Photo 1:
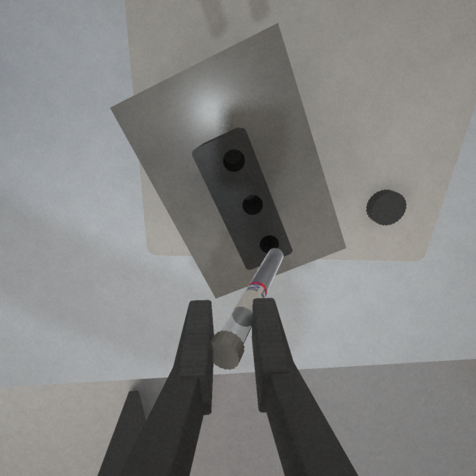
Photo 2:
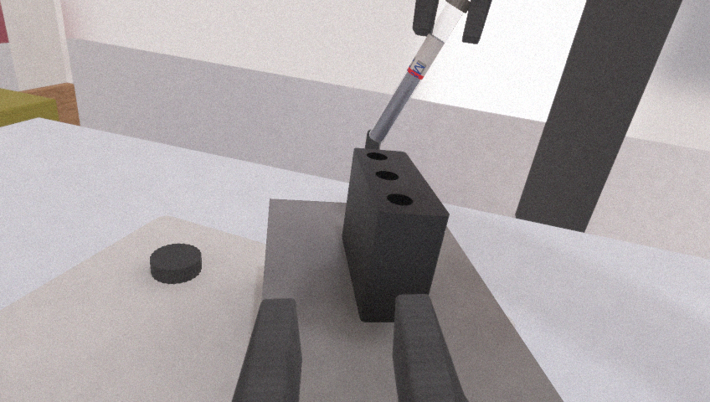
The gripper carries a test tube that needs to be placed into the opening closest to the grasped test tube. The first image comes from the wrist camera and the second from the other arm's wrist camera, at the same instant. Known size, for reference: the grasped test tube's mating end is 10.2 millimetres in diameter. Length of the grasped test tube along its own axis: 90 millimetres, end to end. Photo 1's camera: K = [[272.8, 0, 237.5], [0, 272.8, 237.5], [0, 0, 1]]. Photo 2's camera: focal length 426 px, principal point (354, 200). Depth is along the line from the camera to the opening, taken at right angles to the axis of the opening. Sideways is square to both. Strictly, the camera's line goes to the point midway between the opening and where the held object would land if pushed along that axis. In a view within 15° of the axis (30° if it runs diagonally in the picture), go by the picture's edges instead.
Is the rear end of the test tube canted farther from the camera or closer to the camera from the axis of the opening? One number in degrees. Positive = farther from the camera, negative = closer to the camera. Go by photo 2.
-4.1
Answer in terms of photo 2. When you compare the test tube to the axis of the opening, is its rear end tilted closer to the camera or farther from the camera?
Closer
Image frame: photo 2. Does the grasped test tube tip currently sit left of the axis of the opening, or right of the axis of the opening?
Left
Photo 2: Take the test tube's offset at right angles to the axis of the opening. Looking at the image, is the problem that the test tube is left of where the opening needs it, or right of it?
It's left of it.
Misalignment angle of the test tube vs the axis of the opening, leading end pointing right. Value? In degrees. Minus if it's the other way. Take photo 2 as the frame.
-21.2
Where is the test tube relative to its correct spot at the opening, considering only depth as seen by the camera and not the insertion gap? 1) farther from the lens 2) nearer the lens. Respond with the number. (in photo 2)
1
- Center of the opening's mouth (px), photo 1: (269, 244)
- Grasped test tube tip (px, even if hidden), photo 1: (275, 254)
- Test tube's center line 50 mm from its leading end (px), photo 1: (254, 296)
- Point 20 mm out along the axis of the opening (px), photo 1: (273, 257)
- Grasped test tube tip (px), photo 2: (375, 138)
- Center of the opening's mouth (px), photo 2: (377, 156)
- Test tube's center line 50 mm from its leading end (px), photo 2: (420, 65)
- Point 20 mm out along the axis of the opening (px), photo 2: (382, 124)
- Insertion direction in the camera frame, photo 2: [-0.13, 0.89, 0.43]
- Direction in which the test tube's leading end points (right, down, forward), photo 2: [-0.47, 0.74, 0.47]
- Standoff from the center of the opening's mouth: 10 mm
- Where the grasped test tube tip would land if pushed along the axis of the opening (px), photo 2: (373, 153)
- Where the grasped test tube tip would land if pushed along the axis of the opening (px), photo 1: (273, 248)
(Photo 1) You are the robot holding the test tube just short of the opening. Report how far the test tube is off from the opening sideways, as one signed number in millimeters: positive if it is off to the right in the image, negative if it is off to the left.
+2 mm
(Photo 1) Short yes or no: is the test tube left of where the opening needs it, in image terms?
No
